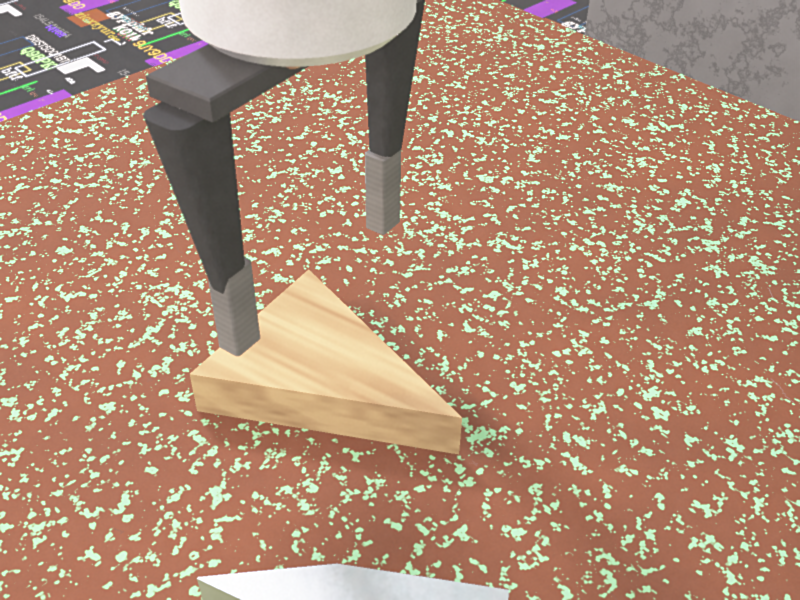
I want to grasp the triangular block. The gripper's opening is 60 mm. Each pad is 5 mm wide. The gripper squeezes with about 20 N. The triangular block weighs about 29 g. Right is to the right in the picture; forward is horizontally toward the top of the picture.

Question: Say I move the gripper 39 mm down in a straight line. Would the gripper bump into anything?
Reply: No
